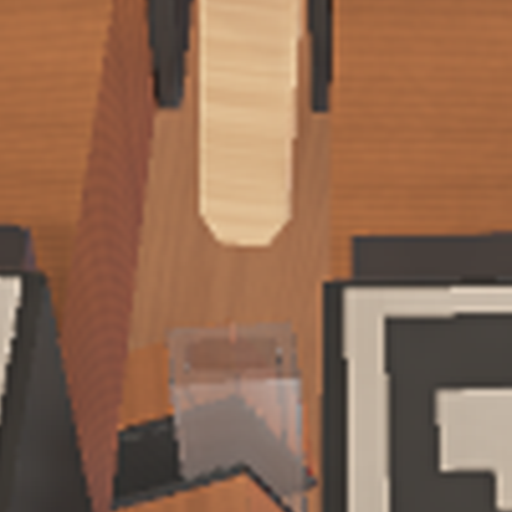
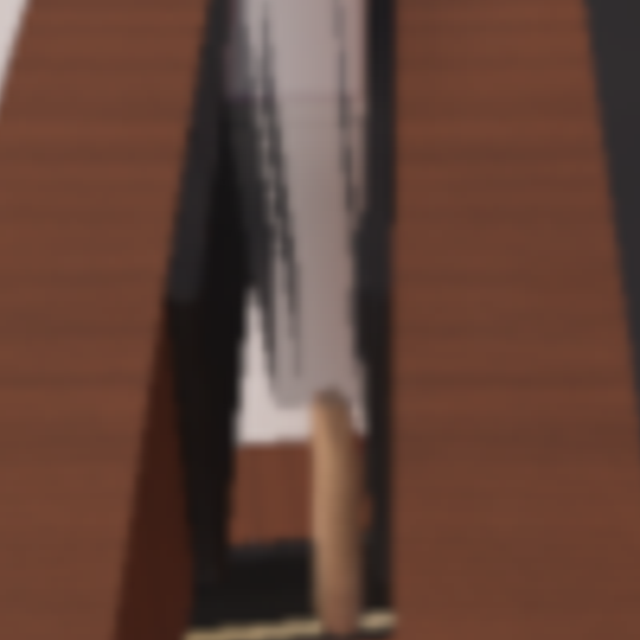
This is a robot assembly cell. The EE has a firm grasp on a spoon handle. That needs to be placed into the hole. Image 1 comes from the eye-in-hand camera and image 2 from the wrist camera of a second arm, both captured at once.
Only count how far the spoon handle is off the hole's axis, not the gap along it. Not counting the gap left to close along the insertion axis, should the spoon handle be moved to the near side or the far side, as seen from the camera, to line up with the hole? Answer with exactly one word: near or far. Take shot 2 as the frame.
near
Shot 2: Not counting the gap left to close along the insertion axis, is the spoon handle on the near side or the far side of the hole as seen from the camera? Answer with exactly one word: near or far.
far
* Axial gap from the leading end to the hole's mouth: 18.6 mm
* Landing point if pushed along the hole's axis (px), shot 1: [252, 354]
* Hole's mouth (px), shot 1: [231, 353]
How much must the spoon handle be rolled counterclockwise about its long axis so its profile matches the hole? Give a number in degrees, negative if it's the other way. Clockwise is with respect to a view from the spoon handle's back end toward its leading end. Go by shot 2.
+11
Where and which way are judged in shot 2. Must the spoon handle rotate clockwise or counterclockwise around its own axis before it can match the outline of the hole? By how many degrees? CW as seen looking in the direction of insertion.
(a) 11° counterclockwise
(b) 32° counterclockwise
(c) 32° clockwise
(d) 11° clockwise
a
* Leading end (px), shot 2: [336, 416]
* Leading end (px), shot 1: [243, 237]
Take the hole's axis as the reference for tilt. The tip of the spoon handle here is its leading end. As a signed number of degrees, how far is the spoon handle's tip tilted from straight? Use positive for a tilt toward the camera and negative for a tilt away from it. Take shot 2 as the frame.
+3°
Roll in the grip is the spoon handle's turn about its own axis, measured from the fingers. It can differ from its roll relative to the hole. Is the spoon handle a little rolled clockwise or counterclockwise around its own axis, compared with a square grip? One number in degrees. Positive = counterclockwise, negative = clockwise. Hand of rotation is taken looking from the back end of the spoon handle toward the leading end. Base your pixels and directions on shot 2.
-5
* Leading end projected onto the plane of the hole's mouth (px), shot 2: [325, 302]
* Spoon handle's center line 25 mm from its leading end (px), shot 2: [337, 523]
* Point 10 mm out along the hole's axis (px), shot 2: [335, 390]
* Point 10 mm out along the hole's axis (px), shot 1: [226, 293]
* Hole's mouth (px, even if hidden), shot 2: [328, 327]
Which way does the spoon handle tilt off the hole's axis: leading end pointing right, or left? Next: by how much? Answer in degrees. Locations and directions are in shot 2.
2° right
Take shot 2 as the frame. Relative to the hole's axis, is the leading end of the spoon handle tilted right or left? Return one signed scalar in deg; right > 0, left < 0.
+2
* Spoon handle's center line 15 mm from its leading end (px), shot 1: [245, 133]
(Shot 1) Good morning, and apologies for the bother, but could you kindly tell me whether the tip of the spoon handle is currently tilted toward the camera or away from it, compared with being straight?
Away
